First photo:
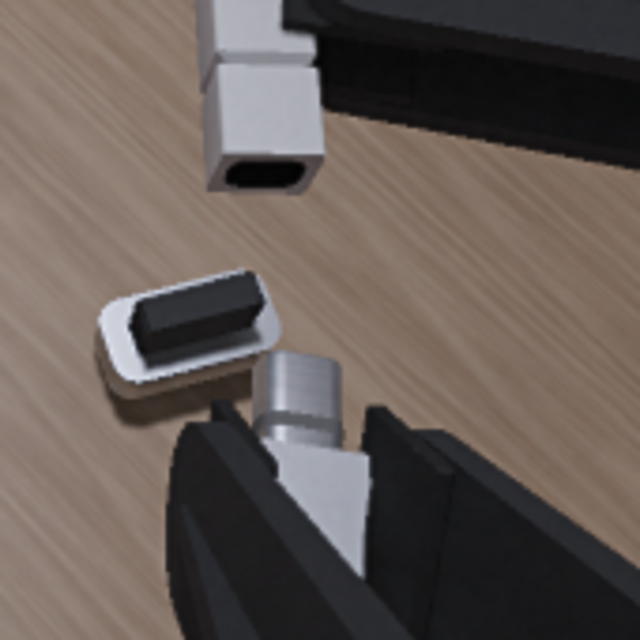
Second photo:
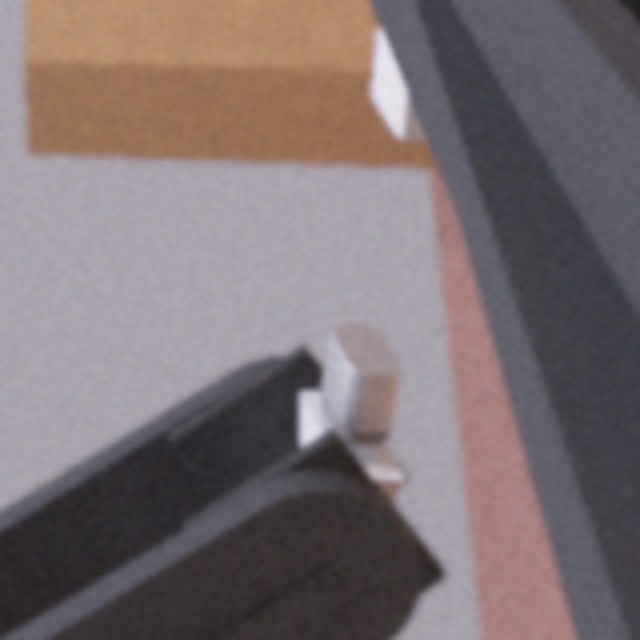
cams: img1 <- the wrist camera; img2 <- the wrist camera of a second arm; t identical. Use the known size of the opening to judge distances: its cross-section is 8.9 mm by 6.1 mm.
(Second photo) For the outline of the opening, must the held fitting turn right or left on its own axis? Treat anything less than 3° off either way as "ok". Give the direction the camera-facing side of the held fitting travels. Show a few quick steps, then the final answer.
Across its tip, its midline runs from [339, 347] to [392, 348]
Matched to the opening, that would run from [339, 346] to [392, 350]
So it's rolled about 6° right
Answer: left
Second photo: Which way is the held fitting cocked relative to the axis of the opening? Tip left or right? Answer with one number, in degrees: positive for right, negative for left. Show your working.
Tip at [365, 348]
10 mm back along its center line: [352, 429]
If it were straight, that would be at [358, 435]
The difference has a component of 6.8 px left
At about 9.96 px/mm, that's 6.8 / 9.96 = 0.7 mm
Its rear end leans asin(0.7 / 10) = 4° that way, so its tip points right
Answer: 4
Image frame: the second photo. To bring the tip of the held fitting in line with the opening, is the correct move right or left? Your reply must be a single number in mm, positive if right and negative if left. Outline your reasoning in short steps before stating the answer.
Tip at [365, 348], opening at [429, 116]
Gap along the axis ≈ 25.5 mm
Pushed straight in, it lands at [385, 116]
Its miss has a component of 43.8 px left
Scale that way ≈ 10.42 px/mm
Offset = 43.8 / 10.42 = 4.2 mm
Answer: 4.2
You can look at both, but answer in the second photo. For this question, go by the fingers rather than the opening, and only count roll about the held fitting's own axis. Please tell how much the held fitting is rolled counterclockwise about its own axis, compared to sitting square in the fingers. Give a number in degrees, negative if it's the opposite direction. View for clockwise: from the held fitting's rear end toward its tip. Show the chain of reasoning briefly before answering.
Across its tip, its midline runs from [339, 347] to [392, 348]
Square in the fingers, that would run from [339, 346] to [392, 350]
So it's rolled about 6° clockwise
Answer: -6
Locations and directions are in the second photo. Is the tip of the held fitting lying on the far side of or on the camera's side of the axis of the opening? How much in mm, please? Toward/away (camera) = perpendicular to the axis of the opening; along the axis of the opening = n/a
camera's side, 1.6 mm
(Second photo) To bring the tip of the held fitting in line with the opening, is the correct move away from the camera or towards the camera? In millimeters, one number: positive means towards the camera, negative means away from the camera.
-1.6
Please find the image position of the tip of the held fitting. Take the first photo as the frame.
[297, 365]
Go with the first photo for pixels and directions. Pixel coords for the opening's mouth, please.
[264, 174]
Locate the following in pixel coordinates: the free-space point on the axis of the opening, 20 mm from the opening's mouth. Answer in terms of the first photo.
[277, 334]
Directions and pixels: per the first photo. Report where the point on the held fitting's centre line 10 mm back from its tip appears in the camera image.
[297, 454]
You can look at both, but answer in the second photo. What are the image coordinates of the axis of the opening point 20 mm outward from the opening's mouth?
[412, 299]
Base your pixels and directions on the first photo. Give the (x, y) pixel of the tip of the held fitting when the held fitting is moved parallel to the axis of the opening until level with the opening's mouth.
[279, 153]
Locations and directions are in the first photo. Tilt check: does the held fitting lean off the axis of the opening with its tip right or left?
right
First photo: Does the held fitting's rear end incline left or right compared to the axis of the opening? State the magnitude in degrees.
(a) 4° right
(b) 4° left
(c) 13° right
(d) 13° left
b
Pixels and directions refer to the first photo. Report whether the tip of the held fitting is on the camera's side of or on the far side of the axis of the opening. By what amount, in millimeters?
camera's side, 4.1 mm
